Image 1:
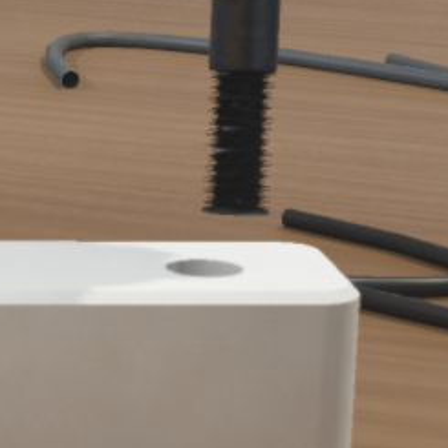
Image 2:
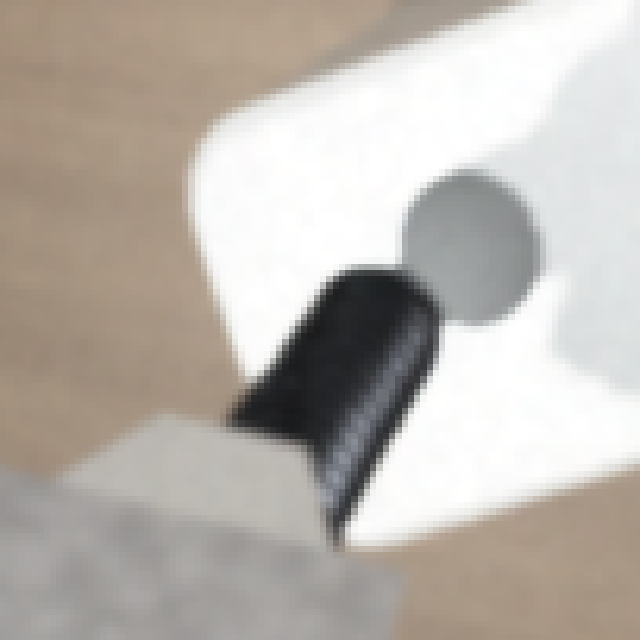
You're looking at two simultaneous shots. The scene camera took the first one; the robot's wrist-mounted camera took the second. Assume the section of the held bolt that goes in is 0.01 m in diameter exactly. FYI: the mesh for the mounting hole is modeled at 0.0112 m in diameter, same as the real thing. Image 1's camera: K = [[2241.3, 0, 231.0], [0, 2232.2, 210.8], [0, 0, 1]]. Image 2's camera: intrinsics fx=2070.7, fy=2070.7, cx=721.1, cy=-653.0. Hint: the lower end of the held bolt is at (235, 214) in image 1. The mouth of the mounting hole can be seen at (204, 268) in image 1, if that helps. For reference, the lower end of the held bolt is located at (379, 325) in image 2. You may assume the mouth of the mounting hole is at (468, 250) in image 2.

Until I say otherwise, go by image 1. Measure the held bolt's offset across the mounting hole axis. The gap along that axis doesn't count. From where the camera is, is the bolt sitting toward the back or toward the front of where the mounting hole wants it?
back
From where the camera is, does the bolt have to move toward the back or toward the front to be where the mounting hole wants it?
front
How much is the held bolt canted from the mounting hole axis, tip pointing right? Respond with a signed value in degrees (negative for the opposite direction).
-0.2
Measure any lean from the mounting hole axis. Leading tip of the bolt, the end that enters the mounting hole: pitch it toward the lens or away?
Away
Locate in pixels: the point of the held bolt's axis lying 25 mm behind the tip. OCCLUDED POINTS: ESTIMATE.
(244, 36)
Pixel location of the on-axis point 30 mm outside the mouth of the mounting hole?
(214, 56)
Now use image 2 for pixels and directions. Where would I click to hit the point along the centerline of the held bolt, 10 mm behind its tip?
(322, 416)
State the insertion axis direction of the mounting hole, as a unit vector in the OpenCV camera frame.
[0.23, 0.06, 0.97]
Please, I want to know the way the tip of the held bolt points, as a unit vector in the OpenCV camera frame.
[0.19, -0.11, 0.98]
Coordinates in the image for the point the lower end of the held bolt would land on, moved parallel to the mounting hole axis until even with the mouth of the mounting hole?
(421, 281)
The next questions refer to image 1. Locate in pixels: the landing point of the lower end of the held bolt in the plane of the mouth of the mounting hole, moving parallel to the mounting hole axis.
(232, 266)
